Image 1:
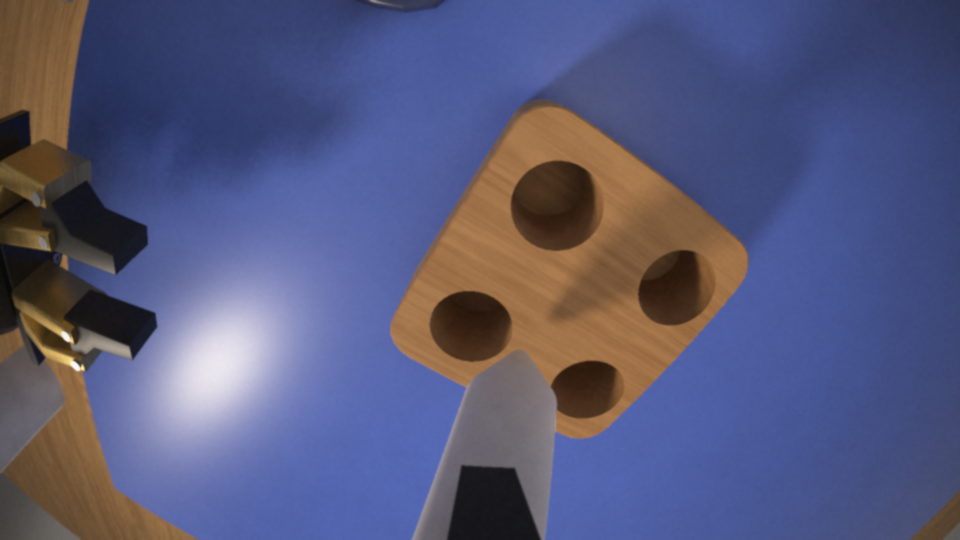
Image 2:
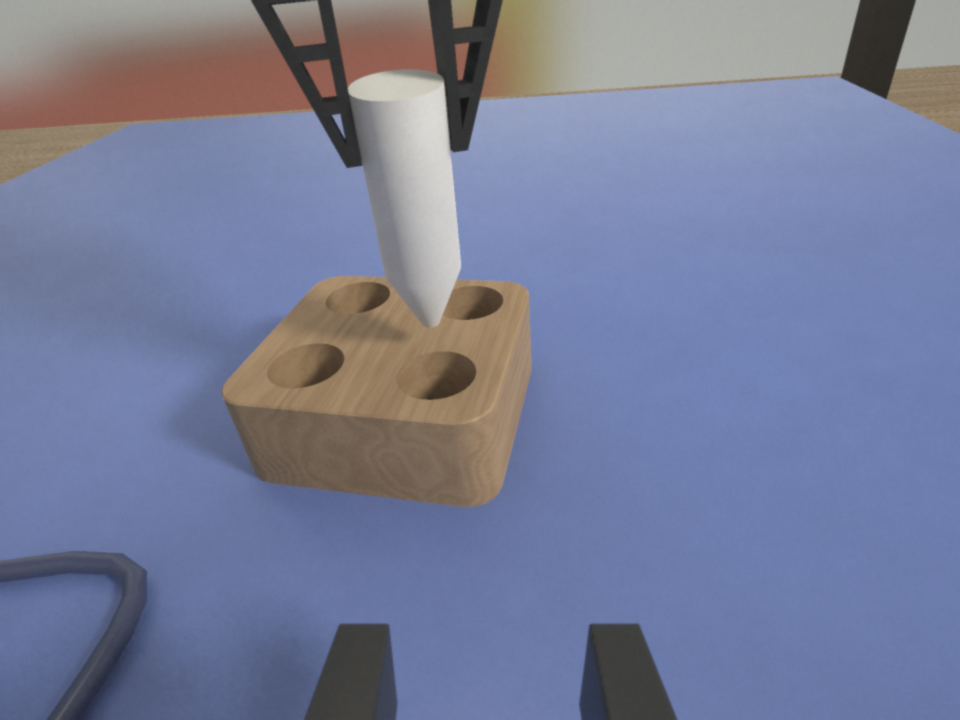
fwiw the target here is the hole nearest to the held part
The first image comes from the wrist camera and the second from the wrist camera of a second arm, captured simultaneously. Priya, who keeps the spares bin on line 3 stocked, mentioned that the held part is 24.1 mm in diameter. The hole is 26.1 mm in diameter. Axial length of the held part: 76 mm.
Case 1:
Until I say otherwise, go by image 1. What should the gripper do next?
Tilt the held part's rear end 7° right, pivoting on its tip. Move the held part 15.5 mm left and 2.9 mm closer to the camera. Then guide it straight in.
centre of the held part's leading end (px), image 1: (519, 358)
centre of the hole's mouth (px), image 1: (470, 328)
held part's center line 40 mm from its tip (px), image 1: (499, 455)
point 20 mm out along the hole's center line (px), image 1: (464, 365)
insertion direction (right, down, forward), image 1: [0.07, -0.41, 0.91]
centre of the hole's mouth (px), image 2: (436, 374)
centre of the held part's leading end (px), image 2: (430, 322)
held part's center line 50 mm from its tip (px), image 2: (410, 181)
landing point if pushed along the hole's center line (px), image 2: (434, 347)
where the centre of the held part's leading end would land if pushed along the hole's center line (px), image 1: (519, 339)
